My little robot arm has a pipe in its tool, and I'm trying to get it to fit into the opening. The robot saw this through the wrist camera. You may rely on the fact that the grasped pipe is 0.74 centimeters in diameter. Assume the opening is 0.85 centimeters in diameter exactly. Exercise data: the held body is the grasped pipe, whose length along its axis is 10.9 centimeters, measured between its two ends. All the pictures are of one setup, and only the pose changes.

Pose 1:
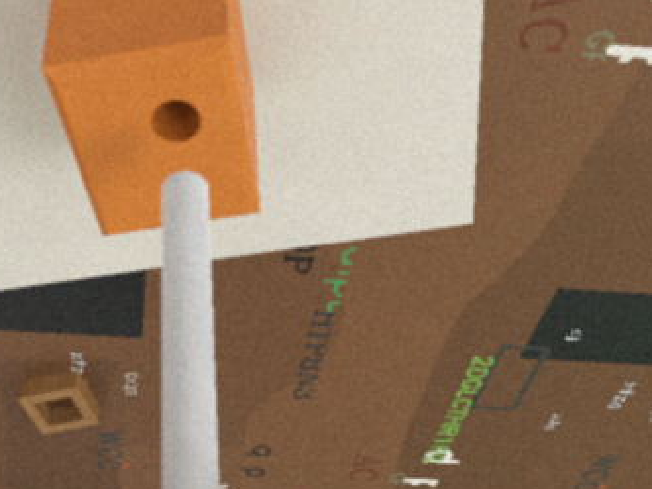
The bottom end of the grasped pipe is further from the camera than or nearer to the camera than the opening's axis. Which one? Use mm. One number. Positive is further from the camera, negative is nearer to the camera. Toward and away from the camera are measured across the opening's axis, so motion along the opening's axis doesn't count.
0
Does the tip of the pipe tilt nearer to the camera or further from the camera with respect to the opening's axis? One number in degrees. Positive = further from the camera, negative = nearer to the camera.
-2
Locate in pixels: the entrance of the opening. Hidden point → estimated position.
(176, 121)

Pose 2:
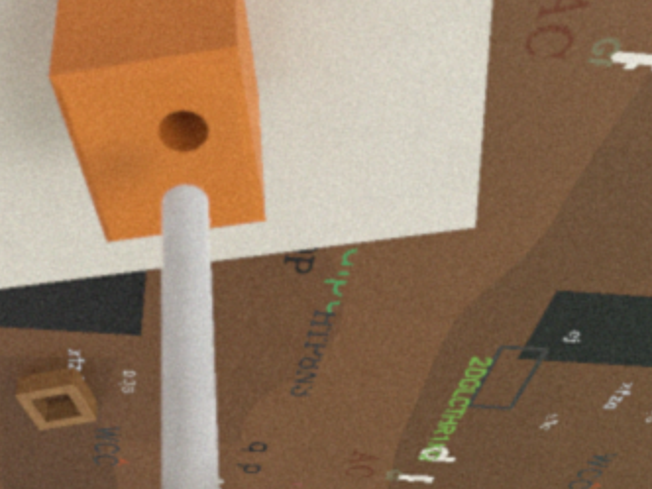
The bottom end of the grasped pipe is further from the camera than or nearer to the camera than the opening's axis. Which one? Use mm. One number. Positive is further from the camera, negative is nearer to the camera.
2
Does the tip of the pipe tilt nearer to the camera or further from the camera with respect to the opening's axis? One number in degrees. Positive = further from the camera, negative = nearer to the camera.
2
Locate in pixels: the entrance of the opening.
(183, 131)

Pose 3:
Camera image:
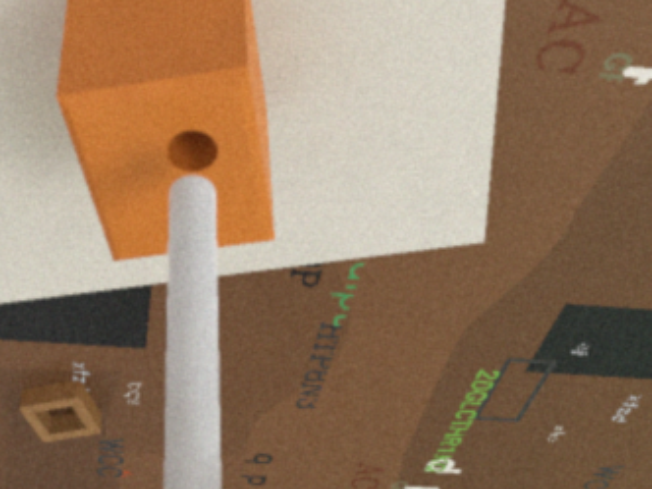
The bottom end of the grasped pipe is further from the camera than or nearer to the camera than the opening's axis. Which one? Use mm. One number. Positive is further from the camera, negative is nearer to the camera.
0
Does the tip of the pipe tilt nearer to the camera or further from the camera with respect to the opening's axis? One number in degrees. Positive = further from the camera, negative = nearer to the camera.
0
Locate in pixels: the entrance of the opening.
(192, 151)

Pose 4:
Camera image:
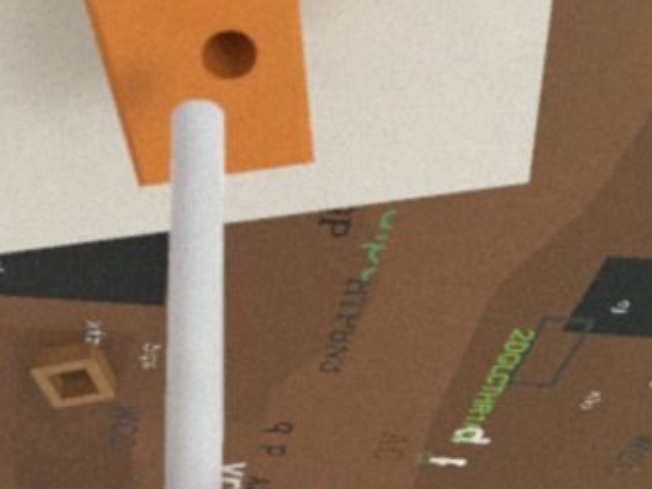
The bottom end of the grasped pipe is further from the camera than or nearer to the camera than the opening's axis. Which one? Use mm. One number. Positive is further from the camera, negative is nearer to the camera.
0
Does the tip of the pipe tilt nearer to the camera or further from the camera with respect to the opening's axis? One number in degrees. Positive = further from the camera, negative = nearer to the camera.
-16
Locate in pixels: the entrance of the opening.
(229, 55)

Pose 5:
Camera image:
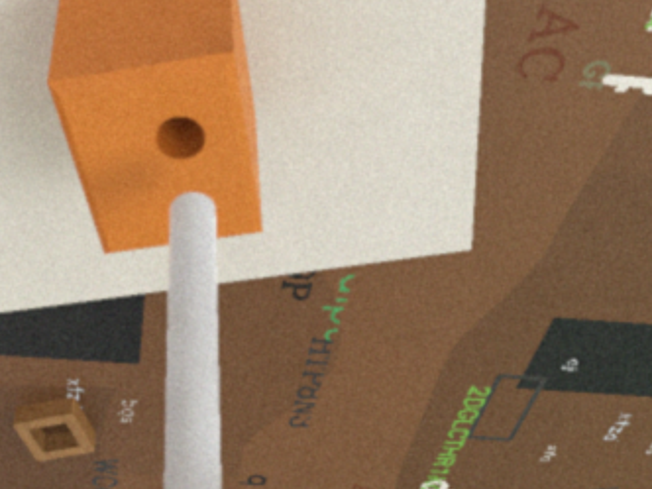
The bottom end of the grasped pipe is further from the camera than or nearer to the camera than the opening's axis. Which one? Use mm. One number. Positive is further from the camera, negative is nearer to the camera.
3
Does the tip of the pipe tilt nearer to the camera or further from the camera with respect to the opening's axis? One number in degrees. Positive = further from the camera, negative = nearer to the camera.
0
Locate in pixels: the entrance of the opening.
(180, 138)

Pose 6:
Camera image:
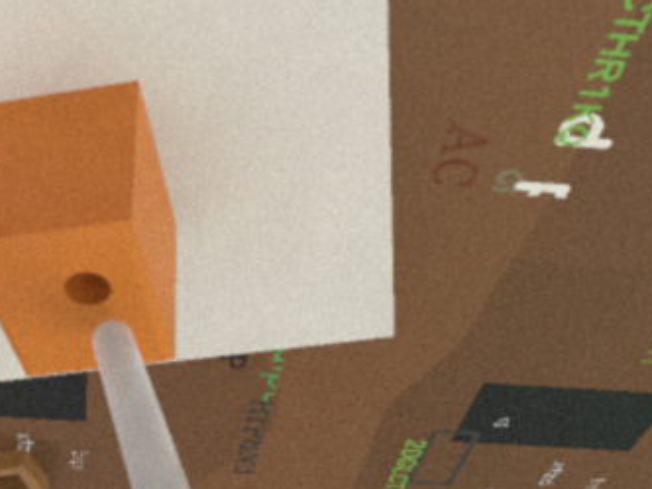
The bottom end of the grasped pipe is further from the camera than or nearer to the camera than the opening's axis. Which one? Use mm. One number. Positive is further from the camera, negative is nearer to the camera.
5
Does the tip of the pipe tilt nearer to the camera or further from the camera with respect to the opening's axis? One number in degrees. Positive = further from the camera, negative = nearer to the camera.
28
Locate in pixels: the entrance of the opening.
(88, 289)

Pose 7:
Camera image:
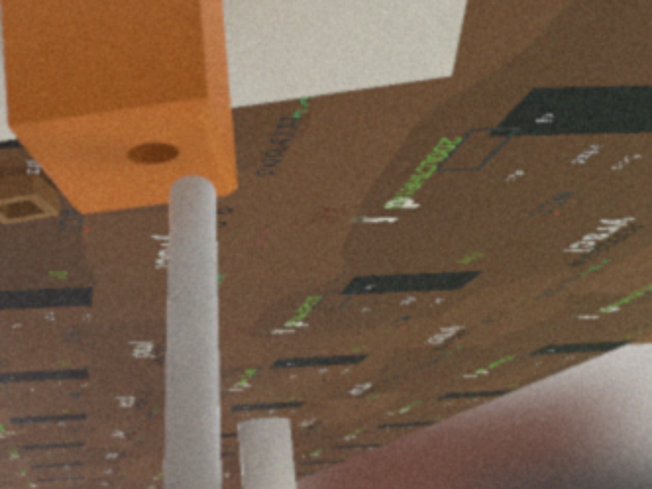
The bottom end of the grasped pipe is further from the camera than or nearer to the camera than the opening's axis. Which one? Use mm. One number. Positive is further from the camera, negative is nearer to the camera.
0
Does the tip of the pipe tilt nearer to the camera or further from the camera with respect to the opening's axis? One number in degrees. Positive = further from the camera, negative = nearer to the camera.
27
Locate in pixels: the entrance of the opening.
(152, 153)

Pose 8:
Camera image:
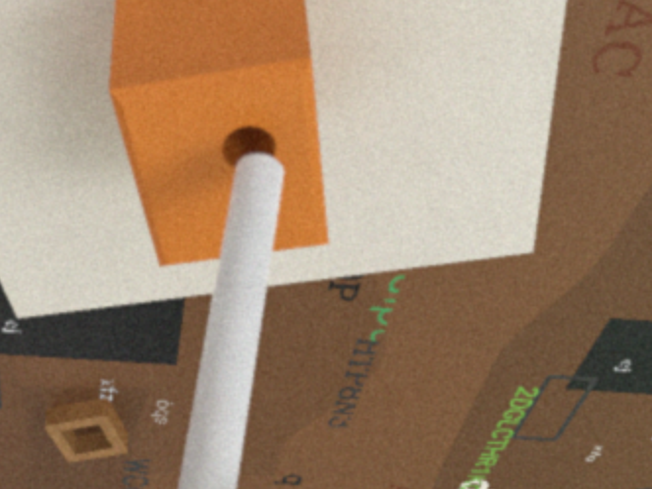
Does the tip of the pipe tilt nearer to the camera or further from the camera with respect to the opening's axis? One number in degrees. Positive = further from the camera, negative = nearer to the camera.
-6
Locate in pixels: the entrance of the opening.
(249, 148)
